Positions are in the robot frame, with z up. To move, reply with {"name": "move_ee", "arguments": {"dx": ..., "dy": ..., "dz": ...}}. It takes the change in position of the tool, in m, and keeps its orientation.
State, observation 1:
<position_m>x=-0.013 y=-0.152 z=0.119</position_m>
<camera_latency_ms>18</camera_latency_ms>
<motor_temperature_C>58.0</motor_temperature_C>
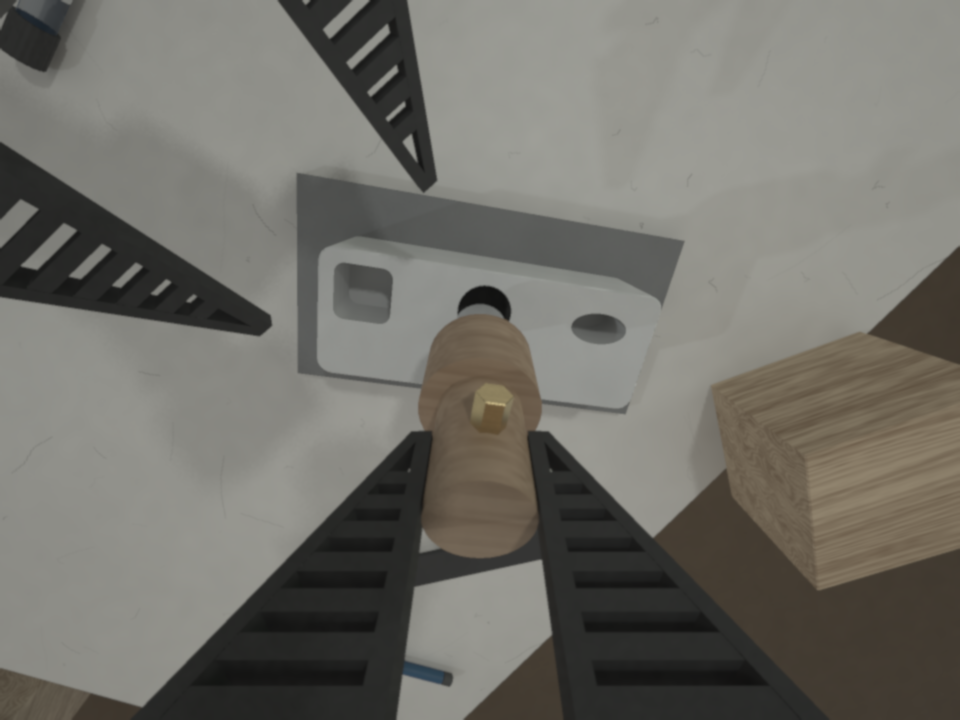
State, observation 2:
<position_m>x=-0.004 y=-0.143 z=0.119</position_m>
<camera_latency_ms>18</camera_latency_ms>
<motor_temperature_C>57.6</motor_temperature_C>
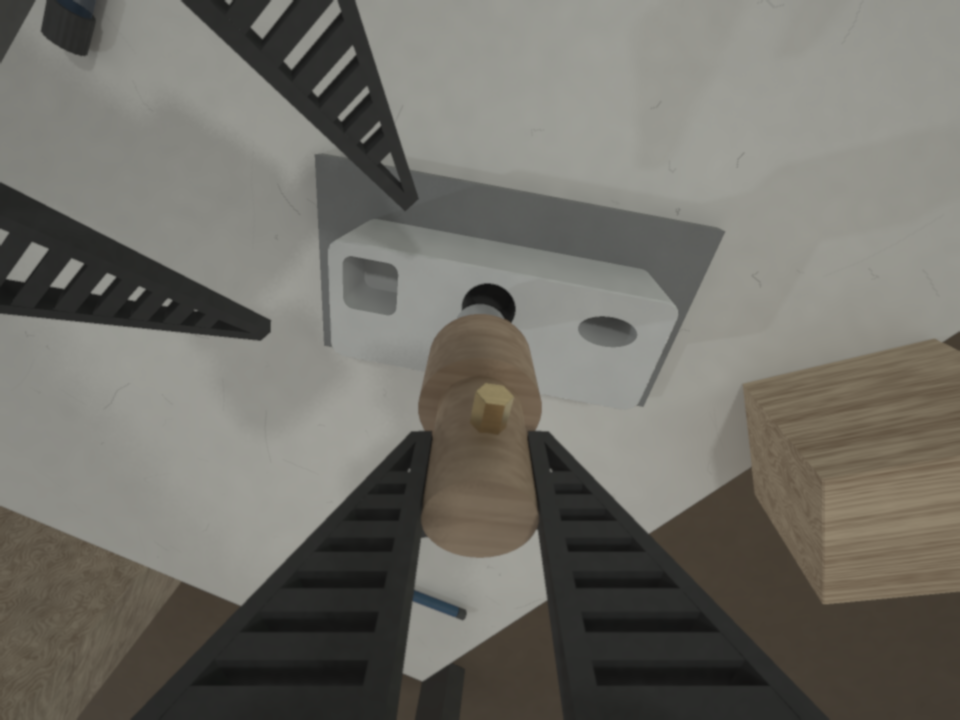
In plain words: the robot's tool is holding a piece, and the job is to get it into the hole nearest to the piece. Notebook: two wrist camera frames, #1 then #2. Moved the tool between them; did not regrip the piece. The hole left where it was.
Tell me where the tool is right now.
x=-0.004 y=-0.143 z=0.119
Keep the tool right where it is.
{"name": "move_ee", "arguments": {"dx": 0.000, "dy": 0.000, "dz": 0.000}}
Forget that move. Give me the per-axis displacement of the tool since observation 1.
x=0.009 y=0.009 z=0.000
